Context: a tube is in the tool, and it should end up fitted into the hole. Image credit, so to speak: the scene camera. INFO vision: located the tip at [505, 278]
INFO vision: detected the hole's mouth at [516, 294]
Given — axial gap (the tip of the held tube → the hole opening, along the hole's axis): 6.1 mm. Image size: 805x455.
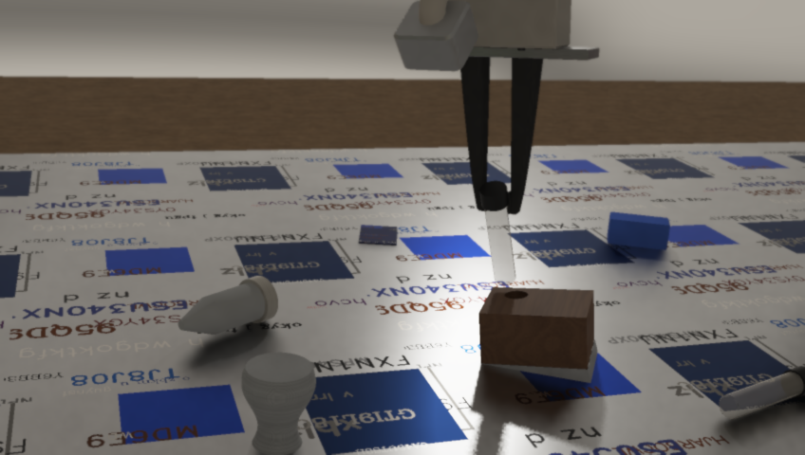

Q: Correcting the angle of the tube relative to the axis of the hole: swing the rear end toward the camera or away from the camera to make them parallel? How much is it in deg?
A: away, 21 degrees
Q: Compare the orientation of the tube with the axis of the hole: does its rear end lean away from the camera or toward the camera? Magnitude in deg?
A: toward, 21 degrees
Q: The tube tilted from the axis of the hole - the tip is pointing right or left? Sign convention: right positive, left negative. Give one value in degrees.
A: 4
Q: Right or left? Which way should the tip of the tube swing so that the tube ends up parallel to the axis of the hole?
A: left
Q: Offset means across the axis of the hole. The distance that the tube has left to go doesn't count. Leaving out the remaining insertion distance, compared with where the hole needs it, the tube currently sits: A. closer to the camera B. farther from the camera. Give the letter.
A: B
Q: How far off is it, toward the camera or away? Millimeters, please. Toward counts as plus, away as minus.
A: -13.8 mm
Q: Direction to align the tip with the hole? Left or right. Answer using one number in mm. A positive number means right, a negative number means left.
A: 6.7
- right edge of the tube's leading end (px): [515, 278]
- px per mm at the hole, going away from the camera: 0.5
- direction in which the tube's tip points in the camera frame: [0.16, 0.79, 0.59]
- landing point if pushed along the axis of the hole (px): [505, 287]
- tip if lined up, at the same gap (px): [516, 285]
